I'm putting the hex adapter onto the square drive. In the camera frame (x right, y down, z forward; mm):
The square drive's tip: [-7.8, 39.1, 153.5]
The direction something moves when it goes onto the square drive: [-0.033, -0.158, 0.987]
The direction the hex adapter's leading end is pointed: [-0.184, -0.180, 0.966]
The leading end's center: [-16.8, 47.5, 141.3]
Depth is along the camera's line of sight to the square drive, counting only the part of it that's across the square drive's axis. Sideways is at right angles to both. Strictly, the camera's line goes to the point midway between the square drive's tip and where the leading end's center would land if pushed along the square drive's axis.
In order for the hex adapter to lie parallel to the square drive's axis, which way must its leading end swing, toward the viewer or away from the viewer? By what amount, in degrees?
0°
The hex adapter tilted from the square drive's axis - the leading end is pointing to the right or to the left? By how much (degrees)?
Left, 9°
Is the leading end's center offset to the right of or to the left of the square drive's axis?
Left
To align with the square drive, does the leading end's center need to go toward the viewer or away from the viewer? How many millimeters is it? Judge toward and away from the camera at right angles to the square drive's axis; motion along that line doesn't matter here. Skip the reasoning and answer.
Toward, 7.5 mm
